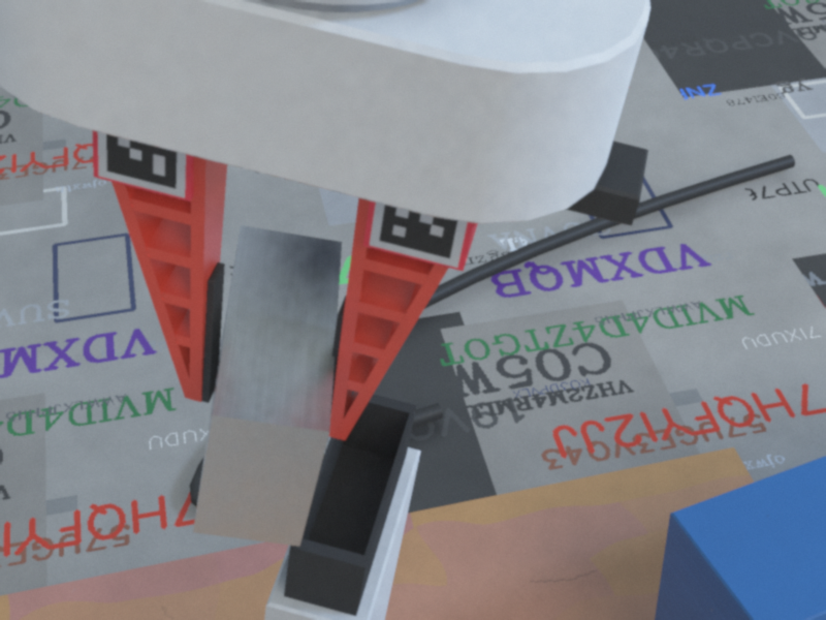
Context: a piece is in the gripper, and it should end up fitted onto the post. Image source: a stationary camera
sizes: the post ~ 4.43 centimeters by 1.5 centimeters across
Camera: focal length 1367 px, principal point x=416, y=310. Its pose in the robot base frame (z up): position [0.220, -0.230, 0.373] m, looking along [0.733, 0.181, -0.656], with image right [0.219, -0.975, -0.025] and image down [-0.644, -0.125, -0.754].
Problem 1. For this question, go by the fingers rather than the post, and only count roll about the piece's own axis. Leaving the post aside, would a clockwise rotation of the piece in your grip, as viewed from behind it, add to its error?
No
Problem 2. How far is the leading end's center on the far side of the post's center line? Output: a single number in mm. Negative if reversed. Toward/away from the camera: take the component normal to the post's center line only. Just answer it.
4.1
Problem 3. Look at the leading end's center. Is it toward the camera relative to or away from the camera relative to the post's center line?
Away
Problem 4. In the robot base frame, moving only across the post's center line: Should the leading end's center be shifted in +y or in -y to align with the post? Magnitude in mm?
20.8 mm -y
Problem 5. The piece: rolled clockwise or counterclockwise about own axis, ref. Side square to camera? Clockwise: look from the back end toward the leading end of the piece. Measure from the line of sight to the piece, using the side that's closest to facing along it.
Counterclockwise
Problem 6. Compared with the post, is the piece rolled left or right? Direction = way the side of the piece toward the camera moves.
Right
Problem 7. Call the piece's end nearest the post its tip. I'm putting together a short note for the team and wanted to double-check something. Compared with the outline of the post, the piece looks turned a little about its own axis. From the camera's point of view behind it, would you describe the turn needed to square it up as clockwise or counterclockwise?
Clockwise
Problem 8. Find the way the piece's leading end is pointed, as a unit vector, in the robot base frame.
[0.01, 0.24, -0.97]
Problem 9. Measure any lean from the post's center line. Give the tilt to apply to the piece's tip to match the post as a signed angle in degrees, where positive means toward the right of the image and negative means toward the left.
+4°
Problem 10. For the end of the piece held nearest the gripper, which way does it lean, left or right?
right
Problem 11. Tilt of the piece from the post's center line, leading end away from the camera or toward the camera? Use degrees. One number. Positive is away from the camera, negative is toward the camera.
1
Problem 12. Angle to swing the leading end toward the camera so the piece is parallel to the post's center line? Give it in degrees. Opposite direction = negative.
1
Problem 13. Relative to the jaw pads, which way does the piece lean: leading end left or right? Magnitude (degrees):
4 degrees left
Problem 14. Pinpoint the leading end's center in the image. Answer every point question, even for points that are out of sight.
x=257, y=439
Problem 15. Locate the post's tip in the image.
x=356, y=472
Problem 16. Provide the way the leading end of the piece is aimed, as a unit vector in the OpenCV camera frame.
[-0.21, 0.70, 0.68]
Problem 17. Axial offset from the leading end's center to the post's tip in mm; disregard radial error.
1.4 mm
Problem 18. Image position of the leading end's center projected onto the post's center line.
x=357, y=467
